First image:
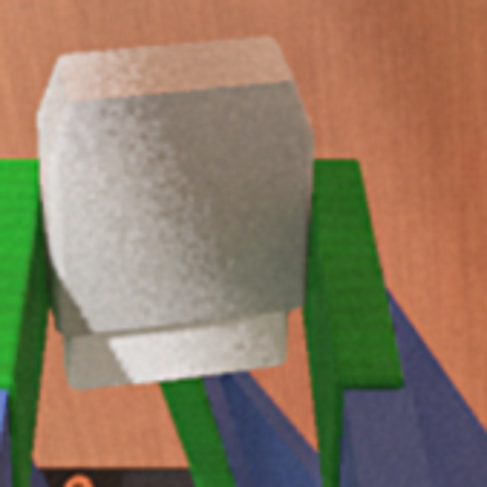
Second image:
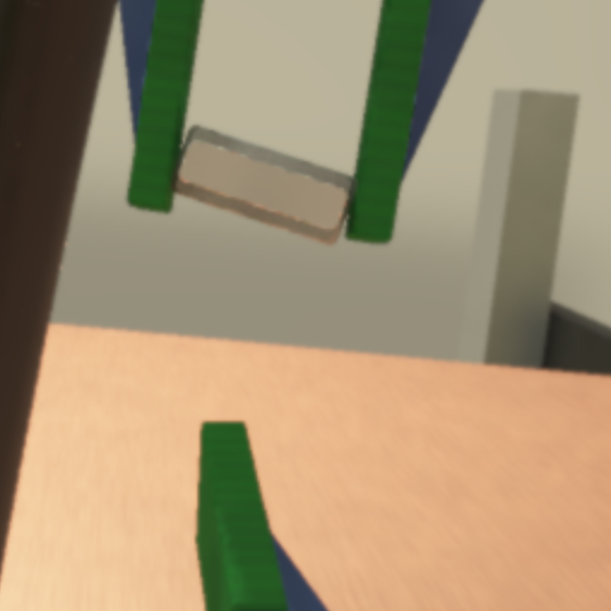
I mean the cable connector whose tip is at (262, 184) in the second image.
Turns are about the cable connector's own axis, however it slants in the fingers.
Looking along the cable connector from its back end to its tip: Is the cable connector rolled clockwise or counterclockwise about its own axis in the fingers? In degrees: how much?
Counterclockwise, 10°
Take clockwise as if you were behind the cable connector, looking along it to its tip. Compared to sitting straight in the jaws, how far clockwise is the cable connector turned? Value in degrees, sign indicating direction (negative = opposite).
-10
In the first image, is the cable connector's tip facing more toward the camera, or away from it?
Away
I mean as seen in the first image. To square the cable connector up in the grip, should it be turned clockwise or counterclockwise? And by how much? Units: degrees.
Clockwise, 10°
